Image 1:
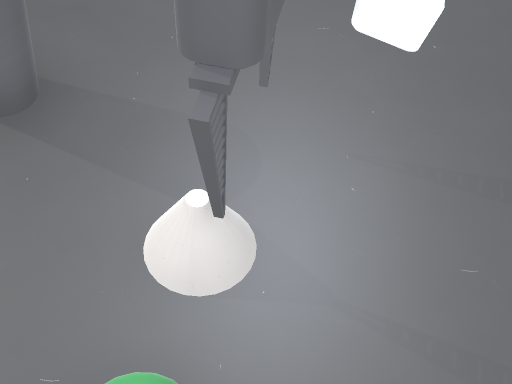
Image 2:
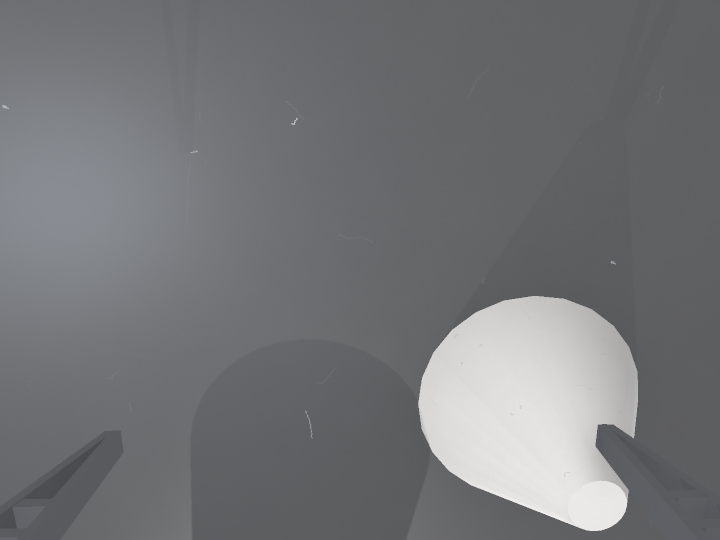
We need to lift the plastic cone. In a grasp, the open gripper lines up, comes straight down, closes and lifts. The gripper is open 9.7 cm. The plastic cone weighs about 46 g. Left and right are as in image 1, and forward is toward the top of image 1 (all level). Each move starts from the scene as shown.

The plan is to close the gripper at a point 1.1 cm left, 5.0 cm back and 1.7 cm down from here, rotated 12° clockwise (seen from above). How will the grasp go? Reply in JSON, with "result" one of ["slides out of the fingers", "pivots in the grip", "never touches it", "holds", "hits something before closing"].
{"result": "slides out of the fingers"}

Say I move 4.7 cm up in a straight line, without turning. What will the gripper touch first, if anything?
Nothing

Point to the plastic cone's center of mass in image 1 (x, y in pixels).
(199, 233)

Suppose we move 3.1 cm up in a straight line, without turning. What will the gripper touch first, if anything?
Nothing
